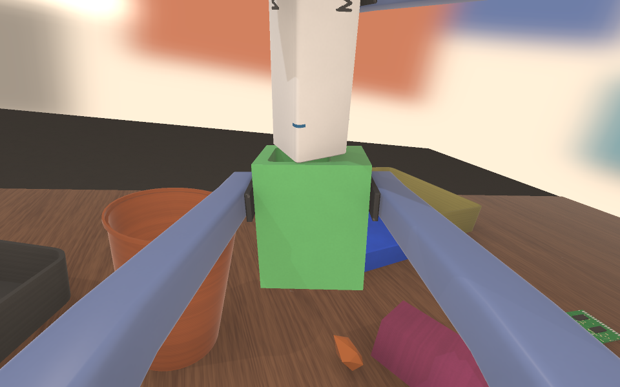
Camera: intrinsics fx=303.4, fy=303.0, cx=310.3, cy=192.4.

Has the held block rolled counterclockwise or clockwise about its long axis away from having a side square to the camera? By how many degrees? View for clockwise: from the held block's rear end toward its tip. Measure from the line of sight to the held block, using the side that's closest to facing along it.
Counterclockwise, 29 degrees
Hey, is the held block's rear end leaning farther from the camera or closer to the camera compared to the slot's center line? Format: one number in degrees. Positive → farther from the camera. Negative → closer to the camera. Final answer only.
-9
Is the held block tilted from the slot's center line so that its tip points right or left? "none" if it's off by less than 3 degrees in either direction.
none
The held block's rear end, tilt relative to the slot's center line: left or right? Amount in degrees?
Right, 2 degrees
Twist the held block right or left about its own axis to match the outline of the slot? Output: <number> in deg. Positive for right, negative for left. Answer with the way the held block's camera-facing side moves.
-31
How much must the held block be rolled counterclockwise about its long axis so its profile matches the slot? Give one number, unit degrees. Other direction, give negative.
-31
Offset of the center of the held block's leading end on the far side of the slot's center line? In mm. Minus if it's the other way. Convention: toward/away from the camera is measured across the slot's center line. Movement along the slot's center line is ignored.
0.2
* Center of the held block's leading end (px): (308, 148)
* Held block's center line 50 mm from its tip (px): (313, 4)
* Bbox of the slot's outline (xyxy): [266, 147, 331, 162]
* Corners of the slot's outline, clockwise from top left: (275, 147), (329, 147), (331, 162), (266, 161)
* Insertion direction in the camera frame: [0.00, 0.93, 0.36]
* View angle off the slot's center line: 76 degrees
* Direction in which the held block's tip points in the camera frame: [-0.03, 0.86, 0.50]
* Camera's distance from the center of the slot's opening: 12.5 cm
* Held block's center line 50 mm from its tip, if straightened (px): (308, 6)
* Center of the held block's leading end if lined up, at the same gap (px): (300, 148)
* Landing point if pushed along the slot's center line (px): (308, 153)
